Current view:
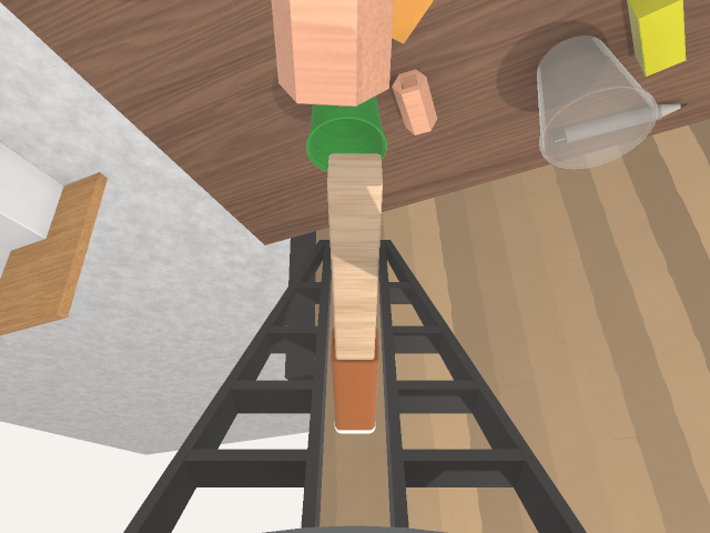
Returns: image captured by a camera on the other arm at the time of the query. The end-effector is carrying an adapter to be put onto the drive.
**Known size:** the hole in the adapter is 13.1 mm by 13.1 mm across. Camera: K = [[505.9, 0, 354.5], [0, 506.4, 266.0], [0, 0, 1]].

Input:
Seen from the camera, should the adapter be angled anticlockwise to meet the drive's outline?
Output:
Yes
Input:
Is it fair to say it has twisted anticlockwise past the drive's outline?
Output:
No
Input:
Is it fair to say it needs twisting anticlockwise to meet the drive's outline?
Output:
Yes
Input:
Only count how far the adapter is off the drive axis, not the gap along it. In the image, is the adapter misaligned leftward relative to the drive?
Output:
Yes
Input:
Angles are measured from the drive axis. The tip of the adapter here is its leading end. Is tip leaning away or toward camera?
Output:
toward
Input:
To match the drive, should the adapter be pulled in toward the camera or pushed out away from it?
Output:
Pulled in
